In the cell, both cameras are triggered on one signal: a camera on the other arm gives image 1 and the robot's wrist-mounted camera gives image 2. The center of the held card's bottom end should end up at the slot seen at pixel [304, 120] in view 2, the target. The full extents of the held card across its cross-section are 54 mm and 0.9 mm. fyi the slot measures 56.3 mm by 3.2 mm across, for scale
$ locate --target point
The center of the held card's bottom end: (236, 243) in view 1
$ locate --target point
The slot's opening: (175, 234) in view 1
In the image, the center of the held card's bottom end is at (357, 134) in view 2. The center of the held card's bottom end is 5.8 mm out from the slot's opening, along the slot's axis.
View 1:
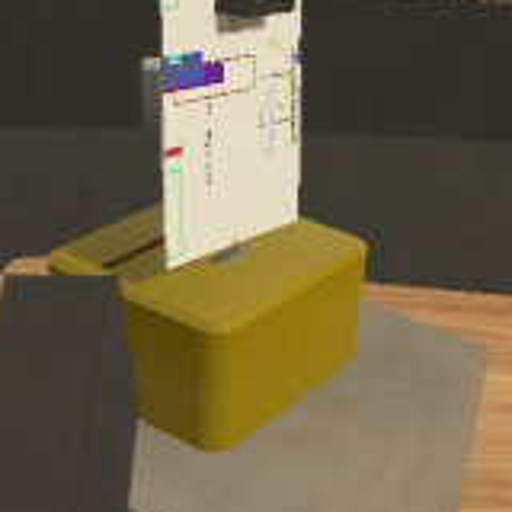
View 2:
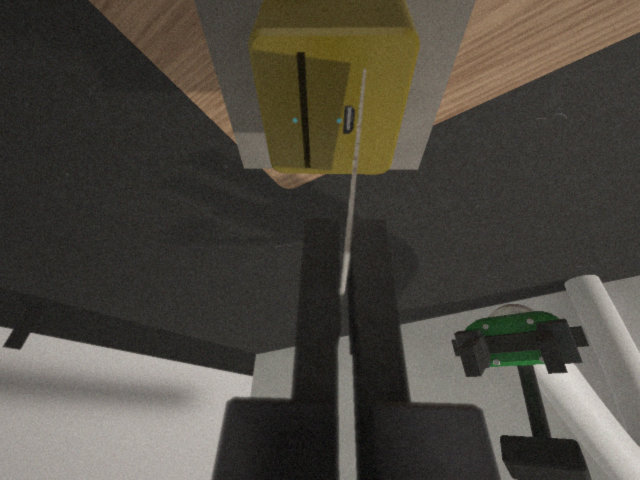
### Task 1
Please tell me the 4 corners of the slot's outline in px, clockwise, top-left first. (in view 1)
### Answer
(99, 266), (233, 203), (242, 206), (108, 269)
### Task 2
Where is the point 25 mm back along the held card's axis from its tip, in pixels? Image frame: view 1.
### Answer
(236, 149)
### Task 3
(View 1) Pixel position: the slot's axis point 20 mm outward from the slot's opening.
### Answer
(176, 167)
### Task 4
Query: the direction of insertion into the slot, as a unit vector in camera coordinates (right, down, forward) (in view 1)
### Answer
[-0.04, 0.85, 0.52]
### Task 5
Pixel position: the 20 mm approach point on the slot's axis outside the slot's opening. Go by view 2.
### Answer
(302, 149)
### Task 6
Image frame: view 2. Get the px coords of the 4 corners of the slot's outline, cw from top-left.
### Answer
(296, 52), (304, 52), (310, 167), (304, 167)
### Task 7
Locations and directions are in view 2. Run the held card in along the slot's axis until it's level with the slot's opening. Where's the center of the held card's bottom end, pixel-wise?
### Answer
(357, 126)
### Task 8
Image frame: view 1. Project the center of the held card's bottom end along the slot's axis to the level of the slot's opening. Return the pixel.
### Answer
(235, 263)
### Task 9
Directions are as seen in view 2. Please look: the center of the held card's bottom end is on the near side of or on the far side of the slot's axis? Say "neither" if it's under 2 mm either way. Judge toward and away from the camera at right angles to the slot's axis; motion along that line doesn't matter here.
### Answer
Far side
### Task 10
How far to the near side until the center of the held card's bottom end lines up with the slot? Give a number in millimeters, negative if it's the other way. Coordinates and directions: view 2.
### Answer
3.2
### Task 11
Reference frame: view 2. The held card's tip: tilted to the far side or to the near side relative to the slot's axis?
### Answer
Far side
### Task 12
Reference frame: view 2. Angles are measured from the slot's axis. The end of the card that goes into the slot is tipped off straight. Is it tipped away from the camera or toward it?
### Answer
away
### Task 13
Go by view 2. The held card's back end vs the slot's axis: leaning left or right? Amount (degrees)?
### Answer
6 deg left
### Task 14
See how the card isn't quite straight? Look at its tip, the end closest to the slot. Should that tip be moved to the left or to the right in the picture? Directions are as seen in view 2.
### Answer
Left
